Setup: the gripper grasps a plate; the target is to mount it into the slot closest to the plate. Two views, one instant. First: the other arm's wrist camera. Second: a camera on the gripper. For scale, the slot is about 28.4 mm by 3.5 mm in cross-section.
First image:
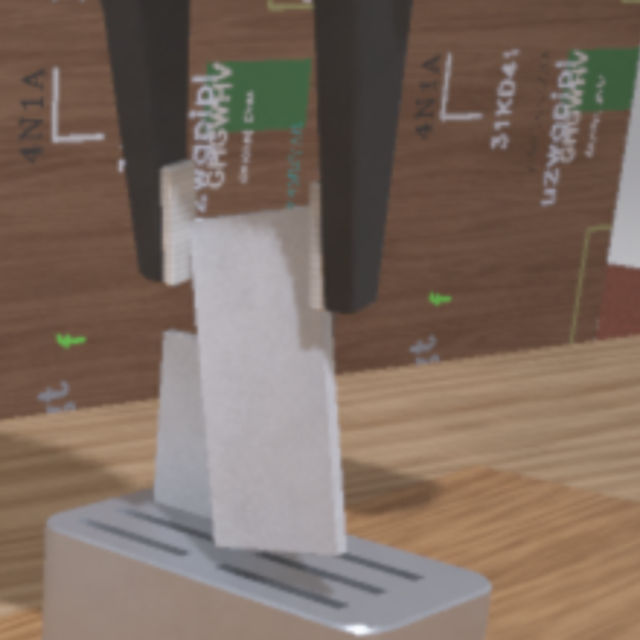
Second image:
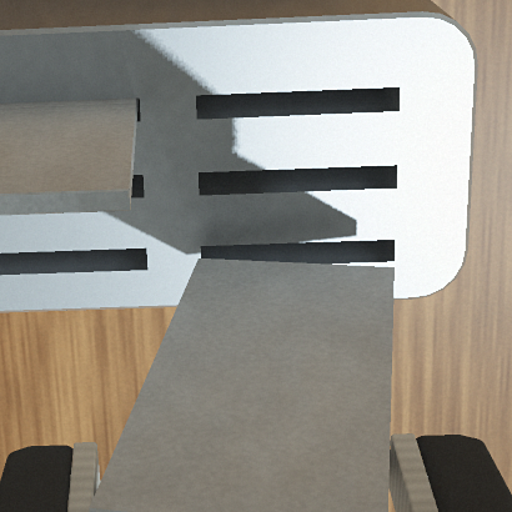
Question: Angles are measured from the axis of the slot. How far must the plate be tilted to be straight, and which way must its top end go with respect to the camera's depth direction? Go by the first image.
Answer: 7 degrees, top end toward the camera
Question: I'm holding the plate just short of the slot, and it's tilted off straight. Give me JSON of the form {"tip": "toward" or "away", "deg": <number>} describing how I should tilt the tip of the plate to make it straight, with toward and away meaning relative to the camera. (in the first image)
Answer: {"tip": "away", "deg": 7}
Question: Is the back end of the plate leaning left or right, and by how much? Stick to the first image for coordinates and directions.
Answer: Left, 9°
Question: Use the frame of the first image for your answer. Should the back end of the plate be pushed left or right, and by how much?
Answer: Right, 9°
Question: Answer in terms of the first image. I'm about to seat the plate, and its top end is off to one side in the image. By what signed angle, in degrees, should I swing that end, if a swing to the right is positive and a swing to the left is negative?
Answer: 9°
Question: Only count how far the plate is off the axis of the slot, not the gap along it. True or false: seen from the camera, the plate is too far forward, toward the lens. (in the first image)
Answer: False
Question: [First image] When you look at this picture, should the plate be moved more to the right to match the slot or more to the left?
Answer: right
